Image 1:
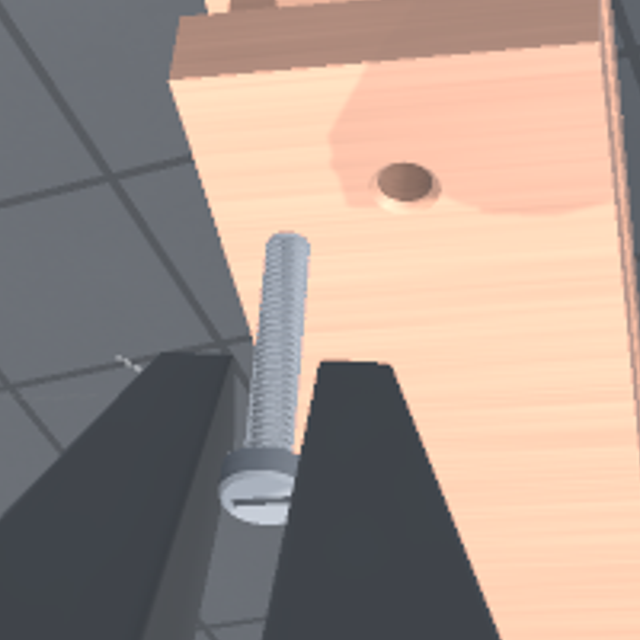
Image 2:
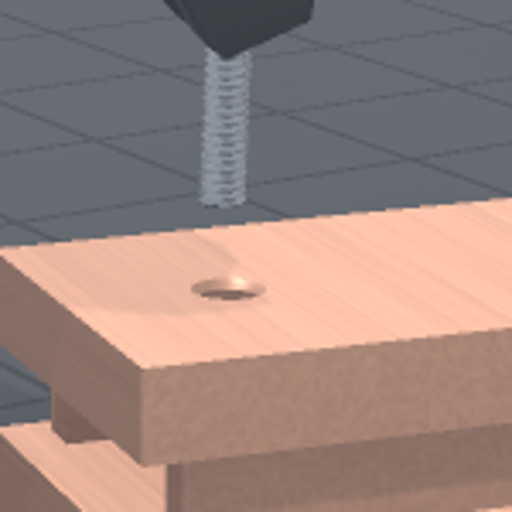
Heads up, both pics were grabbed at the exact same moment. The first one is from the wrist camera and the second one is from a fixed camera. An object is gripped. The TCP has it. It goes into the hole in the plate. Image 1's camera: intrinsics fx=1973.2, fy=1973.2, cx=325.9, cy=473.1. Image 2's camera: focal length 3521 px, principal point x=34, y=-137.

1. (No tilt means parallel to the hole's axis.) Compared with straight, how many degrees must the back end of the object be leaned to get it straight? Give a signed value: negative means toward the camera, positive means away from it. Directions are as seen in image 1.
-2°

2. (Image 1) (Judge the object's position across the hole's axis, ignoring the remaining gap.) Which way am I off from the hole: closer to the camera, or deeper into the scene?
Closer to the camera.

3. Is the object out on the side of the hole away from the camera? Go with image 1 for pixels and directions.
No
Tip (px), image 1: x=288, y=245
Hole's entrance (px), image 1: x=404, y=188
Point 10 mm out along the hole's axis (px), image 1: x=396, y=298
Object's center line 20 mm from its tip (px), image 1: x=264, y=501
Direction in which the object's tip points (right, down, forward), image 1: [0.06, -0.82, 0.56]
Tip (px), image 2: x=222, y=203
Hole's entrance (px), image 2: x=228, y=288
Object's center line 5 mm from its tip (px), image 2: x=225, y=125
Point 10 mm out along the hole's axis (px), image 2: x=229, y=139
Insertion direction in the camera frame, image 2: [0.00, 0.99, 0.17]
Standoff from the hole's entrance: 7.7 mm
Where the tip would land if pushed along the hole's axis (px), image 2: x=220, y=322
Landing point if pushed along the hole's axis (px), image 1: x=298, y=161

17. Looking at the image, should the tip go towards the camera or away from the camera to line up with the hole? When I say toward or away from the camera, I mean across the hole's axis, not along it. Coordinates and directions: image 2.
Away

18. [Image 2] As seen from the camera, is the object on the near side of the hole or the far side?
near
